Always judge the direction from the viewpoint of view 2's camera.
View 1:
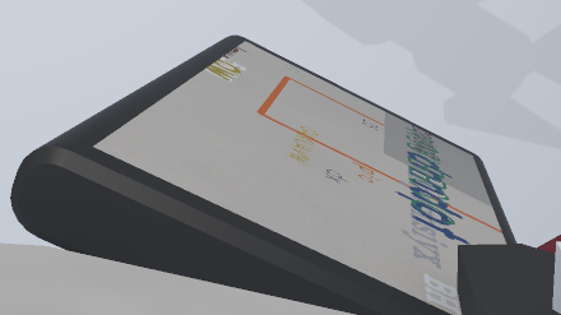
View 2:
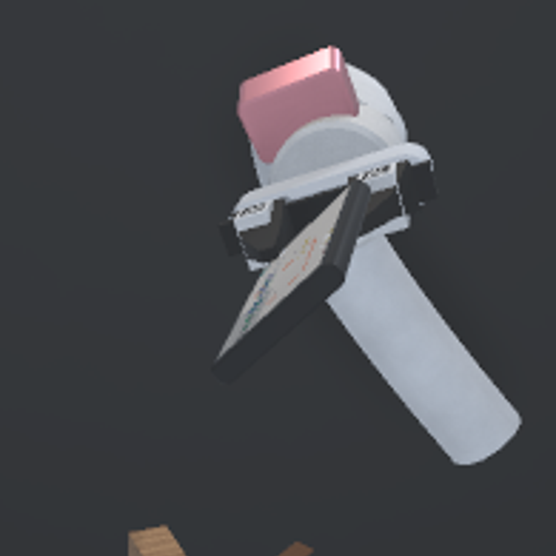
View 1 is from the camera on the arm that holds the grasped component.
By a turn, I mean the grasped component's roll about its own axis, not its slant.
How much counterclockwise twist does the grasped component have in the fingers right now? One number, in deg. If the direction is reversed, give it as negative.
+28.2

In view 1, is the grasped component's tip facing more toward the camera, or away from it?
Away
